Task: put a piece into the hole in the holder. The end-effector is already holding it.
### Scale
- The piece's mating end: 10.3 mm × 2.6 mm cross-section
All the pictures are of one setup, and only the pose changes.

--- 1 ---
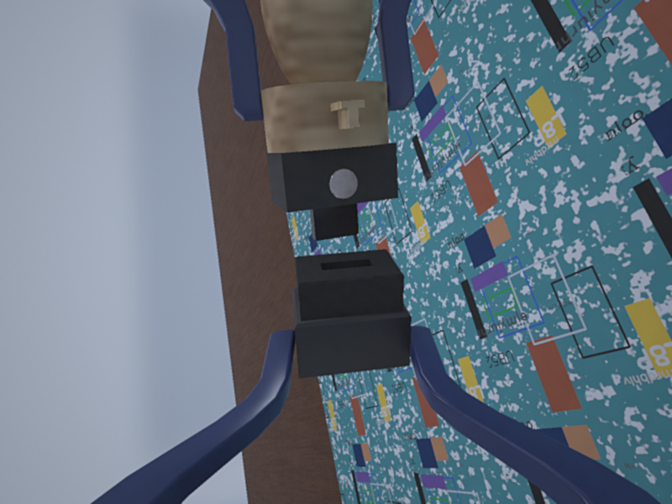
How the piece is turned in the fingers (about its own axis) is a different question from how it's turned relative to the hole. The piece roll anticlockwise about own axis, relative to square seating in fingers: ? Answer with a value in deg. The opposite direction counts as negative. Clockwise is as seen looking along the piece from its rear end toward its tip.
12.3
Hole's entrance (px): x=346, y=264

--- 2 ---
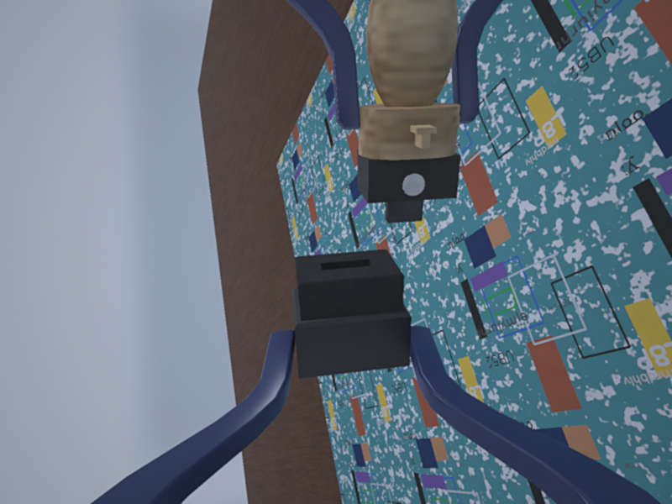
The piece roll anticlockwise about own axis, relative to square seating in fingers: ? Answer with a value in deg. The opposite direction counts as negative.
0.0
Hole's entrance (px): x=346, y=264

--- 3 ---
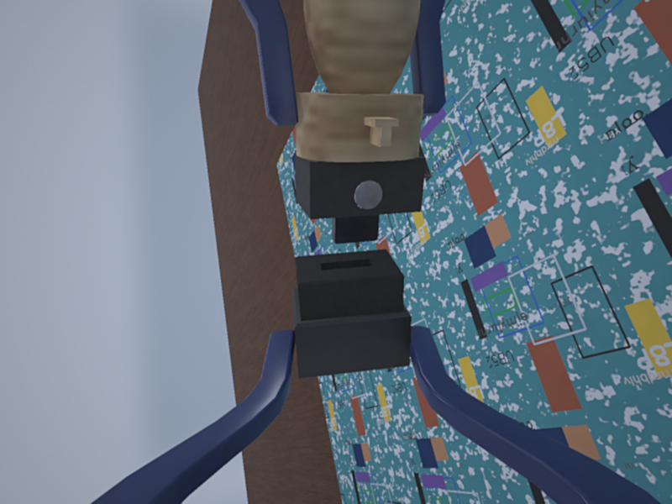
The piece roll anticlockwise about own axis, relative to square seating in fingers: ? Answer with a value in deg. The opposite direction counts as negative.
0.0
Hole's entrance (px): x=346, y=264

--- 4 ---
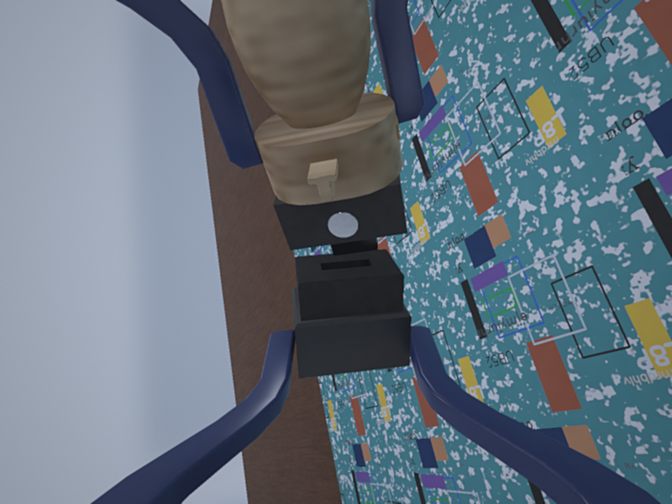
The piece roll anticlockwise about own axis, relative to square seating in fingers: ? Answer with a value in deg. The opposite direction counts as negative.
-13.0
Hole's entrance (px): x=346, y=264

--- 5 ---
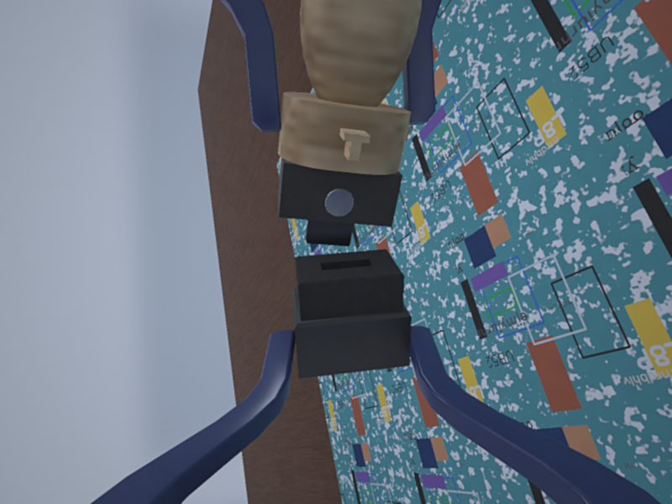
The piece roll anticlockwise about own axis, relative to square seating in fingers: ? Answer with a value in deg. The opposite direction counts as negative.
-0.3
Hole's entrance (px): x=346, y=264

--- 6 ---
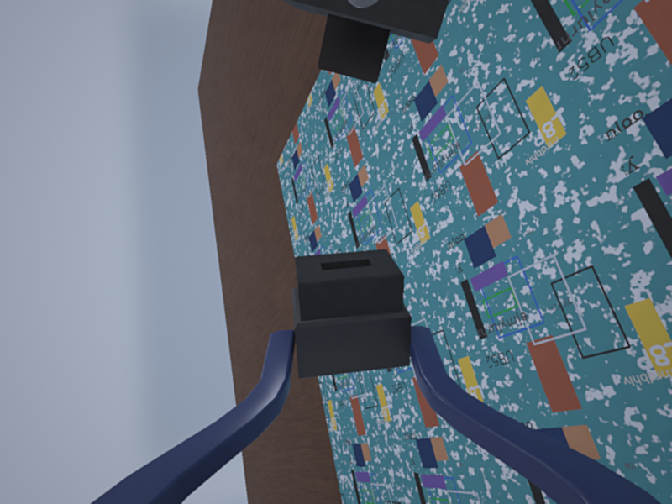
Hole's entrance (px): x=346, y=264

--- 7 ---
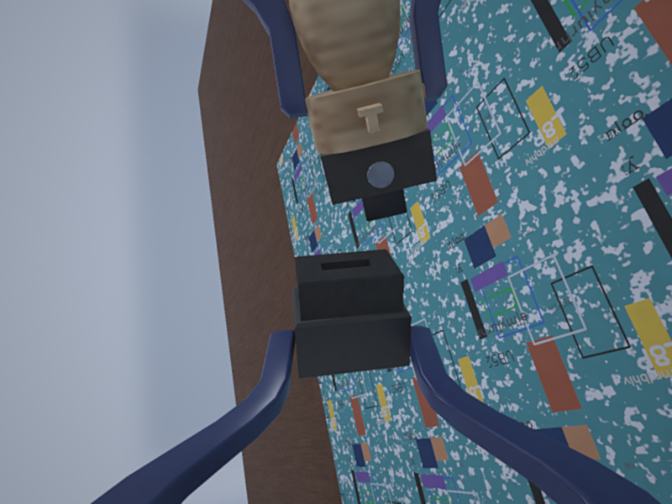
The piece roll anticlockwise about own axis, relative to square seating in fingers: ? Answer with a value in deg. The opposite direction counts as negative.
-6.8
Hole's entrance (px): x=346, y=264

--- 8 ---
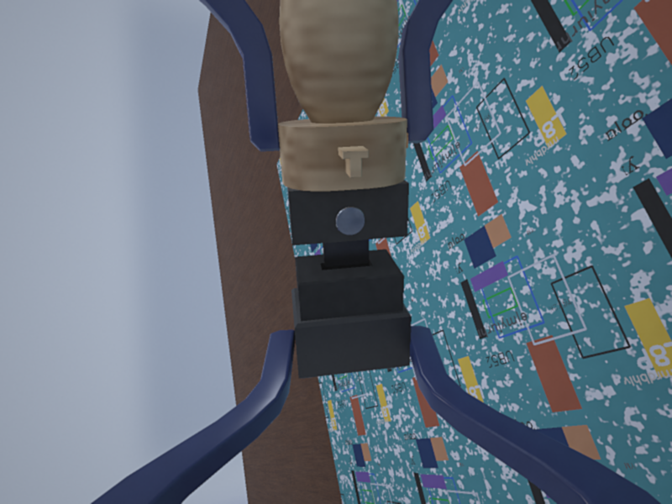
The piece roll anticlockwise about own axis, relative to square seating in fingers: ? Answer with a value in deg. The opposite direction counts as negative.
0.0
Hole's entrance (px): x=346, y=264
